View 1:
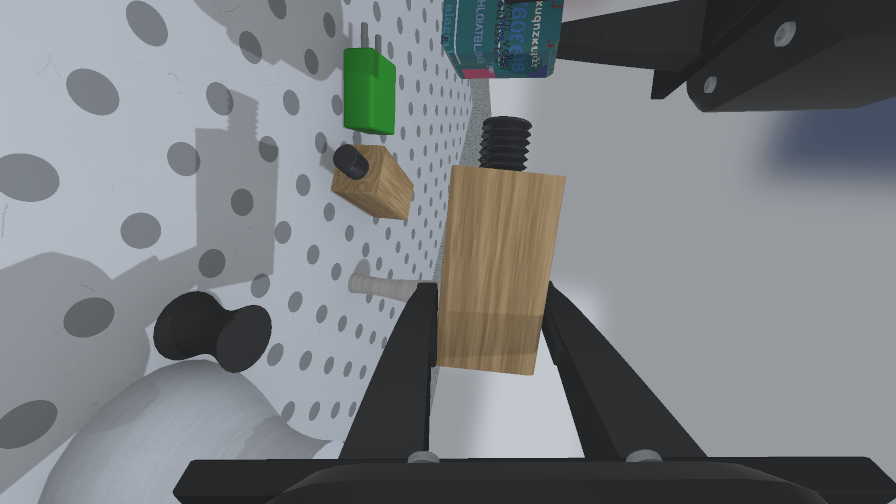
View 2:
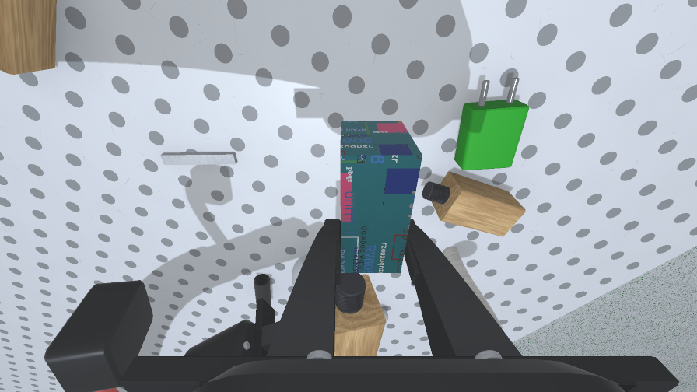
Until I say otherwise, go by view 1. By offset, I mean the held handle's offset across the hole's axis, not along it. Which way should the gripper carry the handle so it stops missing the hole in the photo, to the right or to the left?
It should carry it to the right.
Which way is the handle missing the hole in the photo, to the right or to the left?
It's missing it to the left.
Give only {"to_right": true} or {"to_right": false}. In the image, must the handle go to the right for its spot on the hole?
{"to_right": true}
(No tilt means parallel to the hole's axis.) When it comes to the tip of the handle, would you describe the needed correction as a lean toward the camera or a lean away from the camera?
Toward
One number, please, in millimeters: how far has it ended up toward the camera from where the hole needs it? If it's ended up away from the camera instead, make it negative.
+7 mm
